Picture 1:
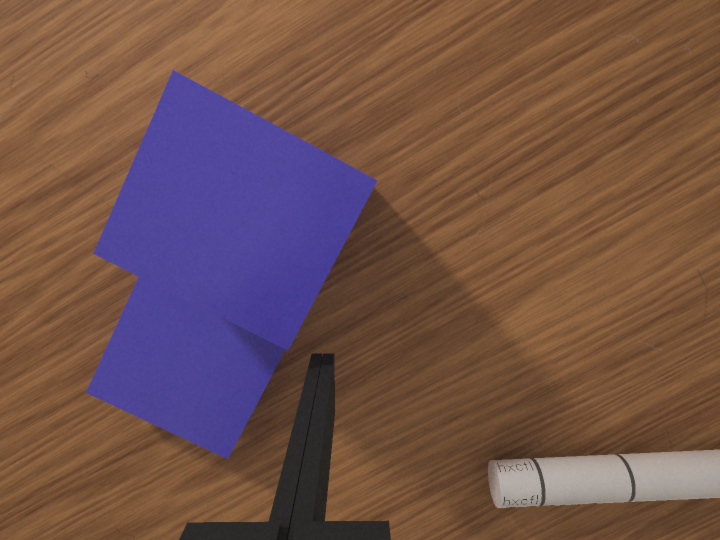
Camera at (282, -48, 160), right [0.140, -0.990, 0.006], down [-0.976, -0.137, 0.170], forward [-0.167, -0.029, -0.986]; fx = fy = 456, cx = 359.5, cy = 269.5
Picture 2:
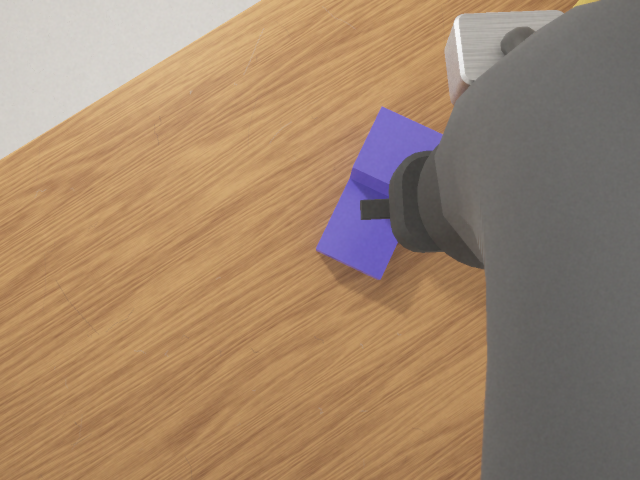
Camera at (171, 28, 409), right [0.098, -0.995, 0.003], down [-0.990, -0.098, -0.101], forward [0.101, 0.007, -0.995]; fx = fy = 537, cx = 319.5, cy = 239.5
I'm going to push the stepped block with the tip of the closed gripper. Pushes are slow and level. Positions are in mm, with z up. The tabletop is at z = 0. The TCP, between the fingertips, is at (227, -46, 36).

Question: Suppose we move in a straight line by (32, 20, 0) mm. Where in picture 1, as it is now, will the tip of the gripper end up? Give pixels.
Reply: (265, 264)

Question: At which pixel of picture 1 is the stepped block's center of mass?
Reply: (239, 254)

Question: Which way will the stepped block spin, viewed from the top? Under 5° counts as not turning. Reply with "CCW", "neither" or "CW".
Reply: CCW

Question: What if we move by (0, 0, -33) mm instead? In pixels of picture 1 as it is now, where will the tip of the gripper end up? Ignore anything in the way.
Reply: (330, 343)

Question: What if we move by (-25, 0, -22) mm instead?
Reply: (320, 423)

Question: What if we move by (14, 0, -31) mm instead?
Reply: (335, 307)

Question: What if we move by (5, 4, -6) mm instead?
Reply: (313, 355)
